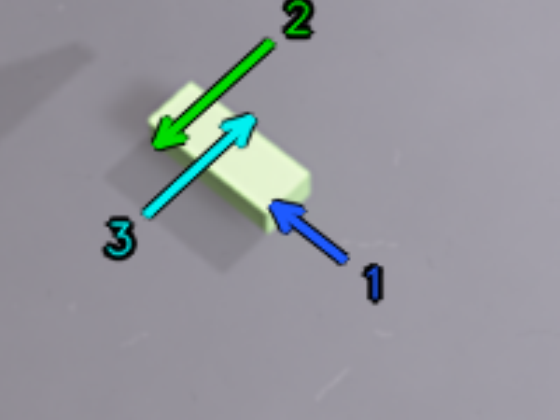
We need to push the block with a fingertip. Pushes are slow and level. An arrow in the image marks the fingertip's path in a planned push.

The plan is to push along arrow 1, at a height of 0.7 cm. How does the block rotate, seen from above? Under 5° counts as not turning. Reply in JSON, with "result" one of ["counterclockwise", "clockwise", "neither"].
{"result": "neither"}
